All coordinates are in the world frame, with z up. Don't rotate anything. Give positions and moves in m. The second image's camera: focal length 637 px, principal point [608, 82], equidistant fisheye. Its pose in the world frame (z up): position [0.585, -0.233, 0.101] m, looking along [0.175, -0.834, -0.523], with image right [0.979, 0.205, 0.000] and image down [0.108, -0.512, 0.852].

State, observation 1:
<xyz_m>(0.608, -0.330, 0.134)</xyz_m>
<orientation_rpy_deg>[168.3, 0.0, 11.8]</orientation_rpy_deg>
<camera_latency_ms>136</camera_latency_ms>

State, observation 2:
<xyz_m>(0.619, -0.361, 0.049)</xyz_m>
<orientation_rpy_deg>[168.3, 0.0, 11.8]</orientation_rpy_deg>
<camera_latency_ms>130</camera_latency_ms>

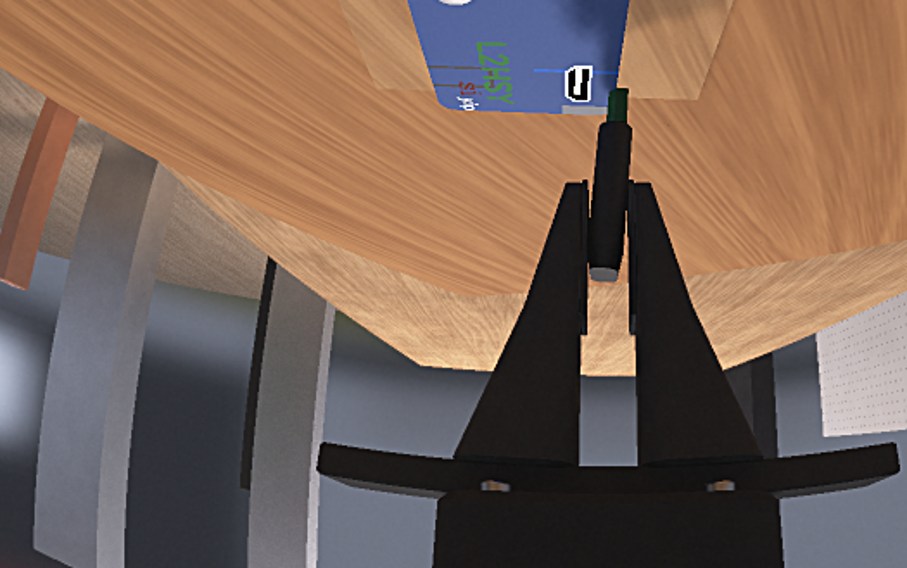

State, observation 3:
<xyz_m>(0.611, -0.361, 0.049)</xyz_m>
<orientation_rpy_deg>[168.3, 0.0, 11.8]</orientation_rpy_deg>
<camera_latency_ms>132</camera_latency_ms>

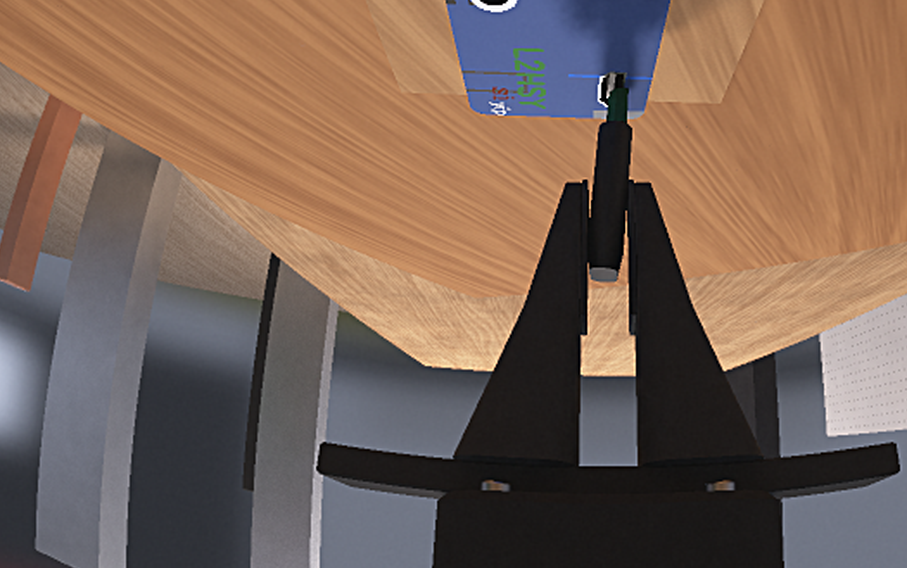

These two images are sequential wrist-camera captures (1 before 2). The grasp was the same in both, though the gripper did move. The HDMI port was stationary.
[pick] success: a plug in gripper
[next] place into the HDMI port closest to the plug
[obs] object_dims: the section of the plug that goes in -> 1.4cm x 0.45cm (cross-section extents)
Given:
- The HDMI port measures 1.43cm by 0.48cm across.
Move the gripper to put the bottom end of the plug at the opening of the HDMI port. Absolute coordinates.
(0.608, -0.356, 0.049)

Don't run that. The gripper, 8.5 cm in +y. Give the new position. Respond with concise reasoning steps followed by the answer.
Now at (0.611, -0.361, 0.049)
Move by (0.000, 0.085, 0.000)
x: 0.611 + 0.000 = 0.611
y: -0.361 + 0.085 = -0.276
z: 0.049 + 0.000 = 0.049
Answer: (0.611, -0.276, 0.049)

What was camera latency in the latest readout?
132 ms

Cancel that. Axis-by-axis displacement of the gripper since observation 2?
(-0.008, 0.000, 0.000)
